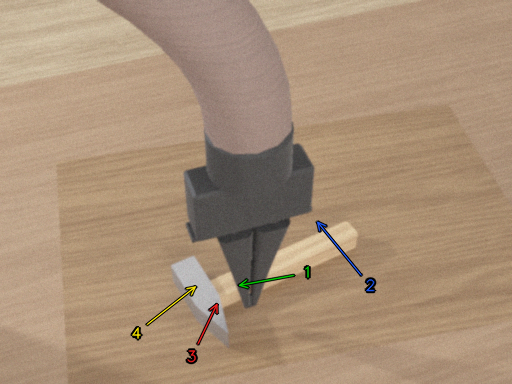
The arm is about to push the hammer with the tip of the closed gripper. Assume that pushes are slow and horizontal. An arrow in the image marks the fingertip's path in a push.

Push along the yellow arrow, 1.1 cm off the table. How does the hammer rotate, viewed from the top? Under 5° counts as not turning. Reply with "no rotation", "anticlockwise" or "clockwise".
clockwise
